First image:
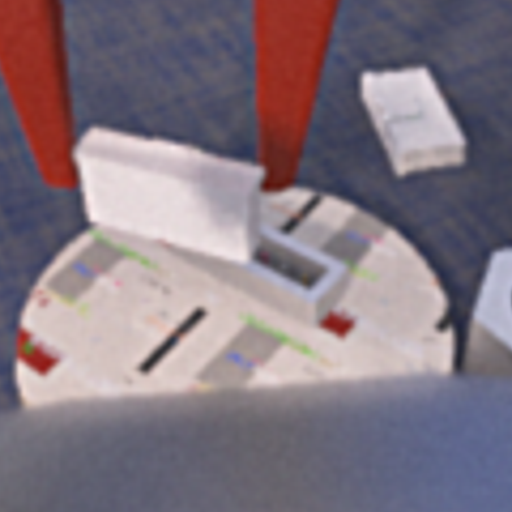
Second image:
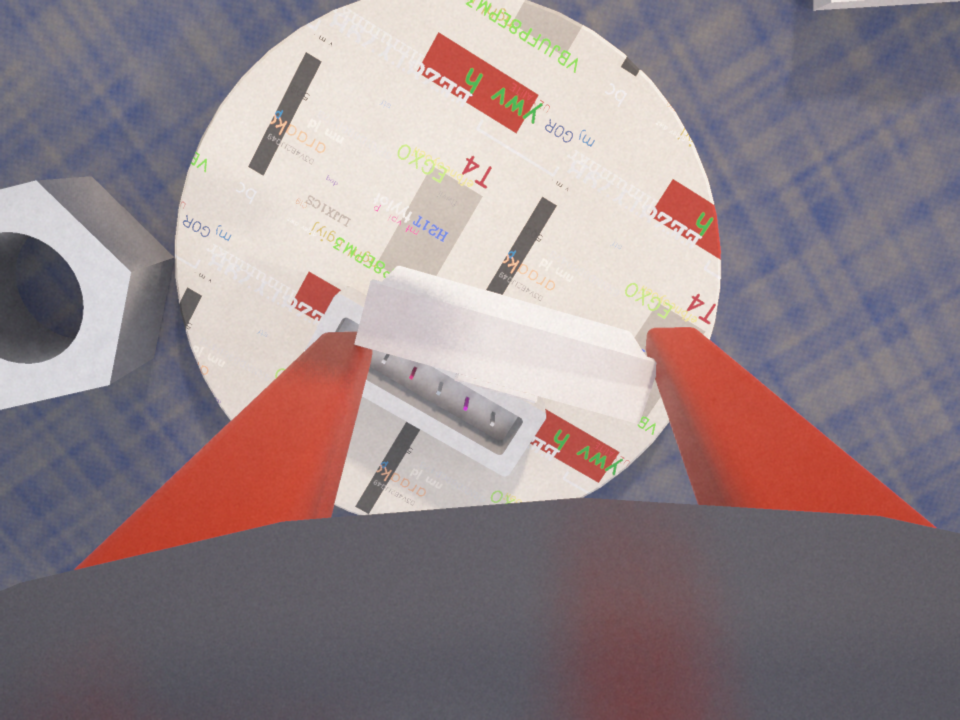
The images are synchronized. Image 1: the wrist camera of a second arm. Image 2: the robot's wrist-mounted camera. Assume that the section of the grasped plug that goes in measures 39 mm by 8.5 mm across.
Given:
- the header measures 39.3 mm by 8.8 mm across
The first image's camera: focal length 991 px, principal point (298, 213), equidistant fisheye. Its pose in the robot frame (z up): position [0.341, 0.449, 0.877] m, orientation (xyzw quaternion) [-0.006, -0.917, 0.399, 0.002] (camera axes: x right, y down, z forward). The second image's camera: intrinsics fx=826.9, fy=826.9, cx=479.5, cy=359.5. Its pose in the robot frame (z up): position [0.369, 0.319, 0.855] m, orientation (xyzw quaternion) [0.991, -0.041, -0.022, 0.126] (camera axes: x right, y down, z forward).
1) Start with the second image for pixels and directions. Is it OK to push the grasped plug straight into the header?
No. Twist the grasped plug 15° clockwise, as seen from its back end. Move the grasped plug 16 mm to the left and 17 mm toward the bottom of the picture. Then slide it straight in.

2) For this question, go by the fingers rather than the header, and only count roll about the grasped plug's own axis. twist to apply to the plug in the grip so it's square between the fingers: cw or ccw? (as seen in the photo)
ccw
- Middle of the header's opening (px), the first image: (254, 246)
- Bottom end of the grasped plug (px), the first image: (173, 230)
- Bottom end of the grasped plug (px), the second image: (507, 323)
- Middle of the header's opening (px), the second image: (424, 387)
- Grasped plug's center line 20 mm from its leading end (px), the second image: (506, 353)
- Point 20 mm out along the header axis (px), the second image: (412, 421)
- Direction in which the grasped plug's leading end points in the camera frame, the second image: [0.04, -0.24, 0.97]
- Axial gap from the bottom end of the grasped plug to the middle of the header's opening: 21 mm
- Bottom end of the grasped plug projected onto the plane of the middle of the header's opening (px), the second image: (507, 300)
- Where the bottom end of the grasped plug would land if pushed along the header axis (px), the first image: (181, 292)

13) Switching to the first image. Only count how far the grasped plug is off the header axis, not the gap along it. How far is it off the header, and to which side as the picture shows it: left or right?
19 mm to the left
